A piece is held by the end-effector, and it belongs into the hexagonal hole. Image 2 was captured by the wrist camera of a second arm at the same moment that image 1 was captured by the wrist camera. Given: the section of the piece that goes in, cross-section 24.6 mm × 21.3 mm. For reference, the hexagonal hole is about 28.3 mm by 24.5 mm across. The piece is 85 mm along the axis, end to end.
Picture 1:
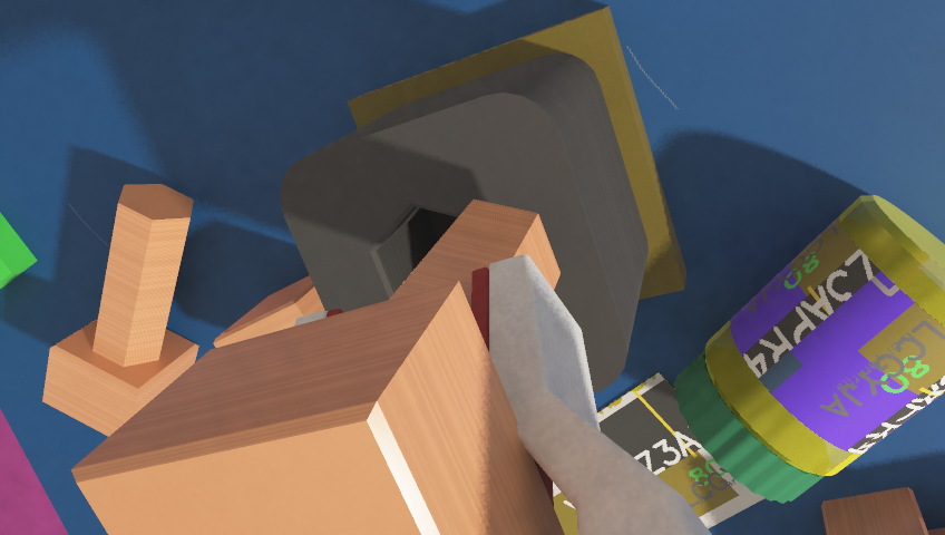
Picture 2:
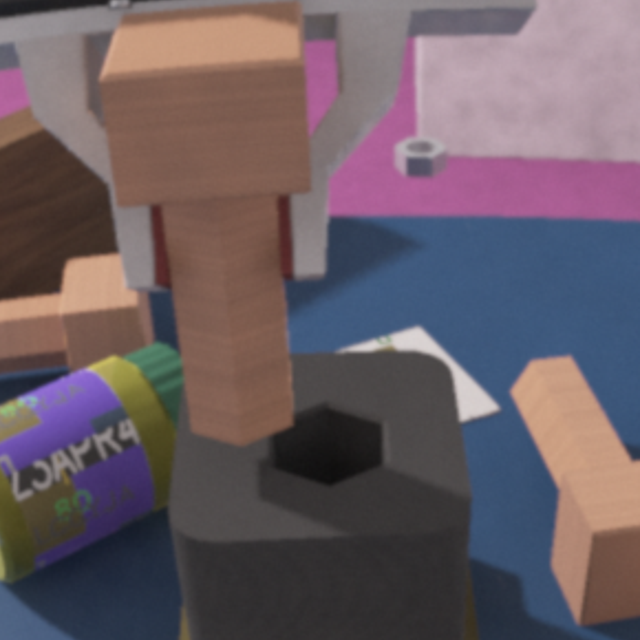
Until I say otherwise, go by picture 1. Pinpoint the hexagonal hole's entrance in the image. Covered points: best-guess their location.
(436, 269)

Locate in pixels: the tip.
(497, 258)

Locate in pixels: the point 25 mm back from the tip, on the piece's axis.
(461, 316)

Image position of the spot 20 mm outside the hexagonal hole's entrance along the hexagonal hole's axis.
(403, 308)

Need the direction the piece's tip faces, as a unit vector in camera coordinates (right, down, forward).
[0.25, -0.38, 0.89]

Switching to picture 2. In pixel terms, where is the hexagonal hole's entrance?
(328, 442)

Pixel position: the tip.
(242, 411)

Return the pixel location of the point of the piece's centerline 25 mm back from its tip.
(232, 312)

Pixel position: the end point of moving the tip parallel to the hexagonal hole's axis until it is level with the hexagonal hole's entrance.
(246, 452)

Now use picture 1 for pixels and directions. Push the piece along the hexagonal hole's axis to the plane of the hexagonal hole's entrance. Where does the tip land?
(510, 238)

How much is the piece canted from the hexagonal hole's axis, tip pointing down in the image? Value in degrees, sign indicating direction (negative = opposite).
-1

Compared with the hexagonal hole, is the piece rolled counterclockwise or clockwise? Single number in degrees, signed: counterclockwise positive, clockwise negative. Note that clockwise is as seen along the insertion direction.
1

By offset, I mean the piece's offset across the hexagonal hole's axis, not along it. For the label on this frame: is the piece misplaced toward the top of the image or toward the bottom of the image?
Top

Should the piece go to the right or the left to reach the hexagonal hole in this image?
The left

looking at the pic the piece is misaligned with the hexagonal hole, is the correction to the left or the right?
to the left

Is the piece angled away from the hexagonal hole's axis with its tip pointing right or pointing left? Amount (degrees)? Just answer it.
1° left

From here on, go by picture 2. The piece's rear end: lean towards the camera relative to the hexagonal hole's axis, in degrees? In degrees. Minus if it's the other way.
-1

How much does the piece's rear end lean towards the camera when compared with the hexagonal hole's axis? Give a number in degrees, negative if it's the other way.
-1
